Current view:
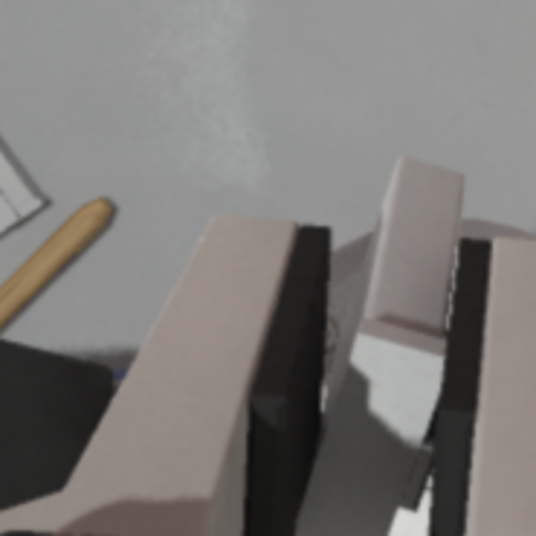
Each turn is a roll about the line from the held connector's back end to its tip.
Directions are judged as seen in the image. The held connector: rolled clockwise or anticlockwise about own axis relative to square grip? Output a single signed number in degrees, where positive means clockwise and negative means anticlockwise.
13
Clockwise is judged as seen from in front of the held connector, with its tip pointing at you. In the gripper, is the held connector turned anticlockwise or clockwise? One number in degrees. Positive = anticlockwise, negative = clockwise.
13
